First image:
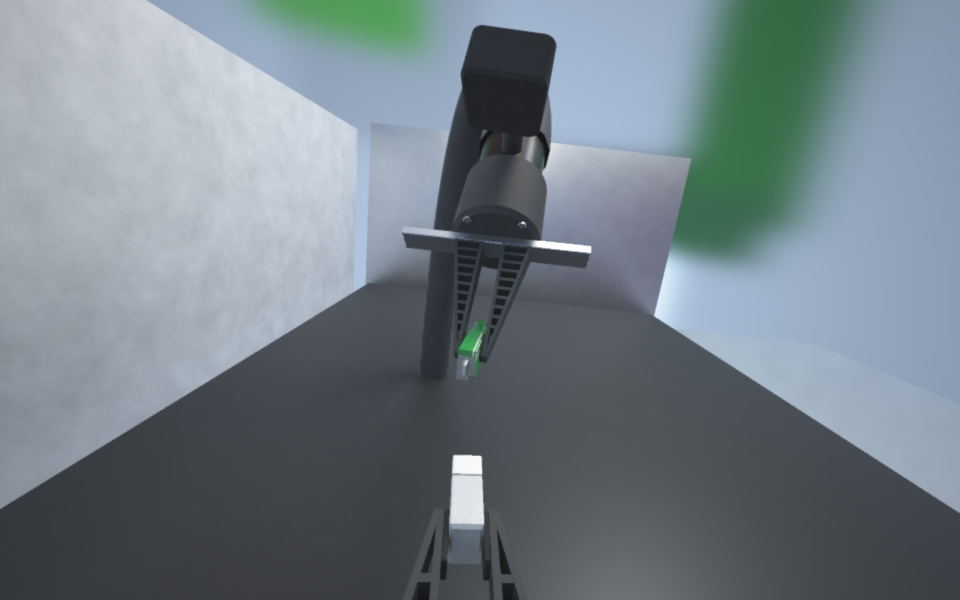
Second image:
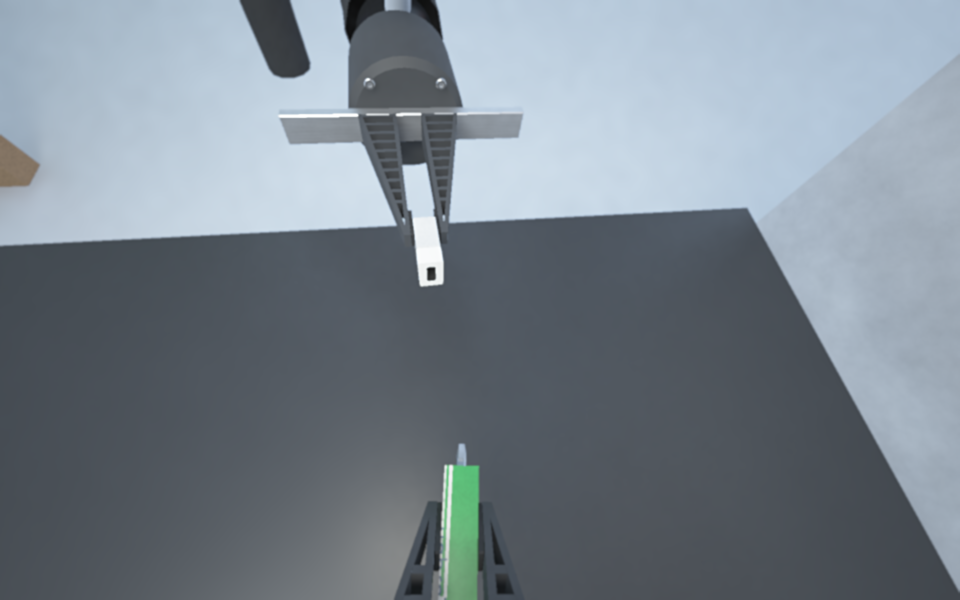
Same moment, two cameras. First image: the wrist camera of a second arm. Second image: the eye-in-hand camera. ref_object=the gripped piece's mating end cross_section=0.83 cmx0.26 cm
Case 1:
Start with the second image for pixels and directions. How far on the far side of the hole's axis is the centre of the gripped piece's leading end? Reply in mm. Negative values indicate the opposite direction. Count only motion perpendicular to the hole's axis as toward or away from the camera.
1.1
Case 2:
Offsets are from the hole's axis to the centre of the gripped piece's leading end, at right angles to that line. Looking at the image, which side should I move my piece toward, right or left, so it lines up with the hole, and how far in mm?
Left, 1.4 mm
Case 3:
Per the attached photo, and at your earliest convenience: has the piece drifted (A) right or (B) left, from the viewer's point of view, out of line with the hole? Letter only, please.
A
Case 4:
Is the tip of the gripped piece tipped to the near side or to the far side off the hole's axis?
near side
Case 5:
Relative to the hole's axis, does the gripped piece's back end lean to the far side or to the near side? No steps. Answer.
far side
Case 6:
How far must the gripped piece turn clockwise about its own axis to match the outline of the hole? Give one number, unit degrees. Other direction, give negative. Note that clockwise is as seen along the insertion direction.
1
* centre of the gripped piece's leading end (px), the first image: (463, 370)
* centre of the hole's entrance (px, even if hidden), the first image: (466, 473)
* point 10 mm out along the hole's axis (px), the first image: (466, 450)
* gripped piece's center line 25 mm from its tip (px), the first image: (472, 351)
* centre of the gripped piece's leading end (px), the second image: (461, 444)
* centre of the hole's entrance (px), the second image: (431, 274)
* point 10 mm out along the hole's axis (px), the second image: (434, 295)
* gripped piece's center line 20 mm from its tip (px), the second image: (458, 522)
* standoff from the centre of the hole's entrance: 63.7 mm
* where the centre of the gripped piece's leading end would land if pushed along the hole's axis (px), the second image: (435, 275)
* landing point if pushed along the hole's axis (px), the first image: (461, 475)
